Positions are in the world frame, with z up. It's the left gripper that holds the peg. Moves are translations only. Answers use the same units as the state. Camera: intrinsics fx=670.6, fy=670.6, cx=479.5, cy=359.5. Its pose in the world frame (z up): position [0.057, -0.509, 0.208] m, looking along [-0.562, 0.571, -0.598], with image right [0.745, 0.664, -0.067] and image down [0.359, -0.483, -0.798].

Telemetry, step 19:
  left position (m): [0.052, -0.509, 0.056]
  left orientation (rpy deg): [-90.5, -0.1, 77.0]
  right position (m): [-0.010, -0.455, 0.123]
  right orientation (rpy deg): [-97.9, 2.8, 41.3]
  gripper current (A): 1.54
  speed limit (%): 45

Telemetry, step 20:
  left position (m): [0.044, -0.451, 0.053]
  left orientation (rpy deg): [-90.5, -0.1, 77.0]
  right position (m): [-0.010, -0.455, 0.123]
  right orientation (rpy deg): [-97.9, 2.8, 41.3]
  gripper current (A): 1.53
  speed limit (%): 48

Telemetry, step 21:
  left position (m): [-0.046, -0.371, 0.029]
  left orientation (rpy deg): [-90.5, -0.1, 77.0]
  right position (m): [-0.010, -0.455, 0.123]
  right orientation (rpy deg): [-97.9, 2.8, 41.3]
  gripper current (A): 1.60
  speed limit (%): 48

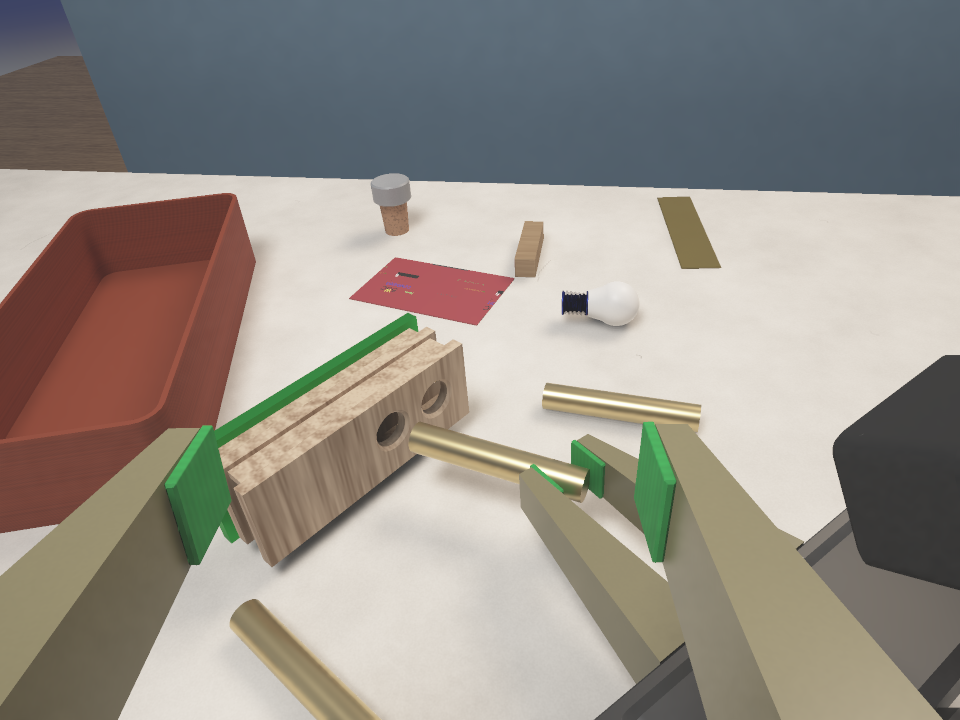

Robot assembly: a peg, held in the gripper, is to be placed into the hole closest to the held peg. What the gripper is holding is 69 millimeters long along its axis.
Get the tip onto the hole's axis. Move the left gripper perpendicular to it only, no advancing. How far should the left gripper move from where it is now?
[0.000, -0.003, 0.000]
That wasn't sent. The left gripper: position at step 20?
[0.044, -0.451, 0.053]
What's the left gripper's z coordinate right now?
0.029
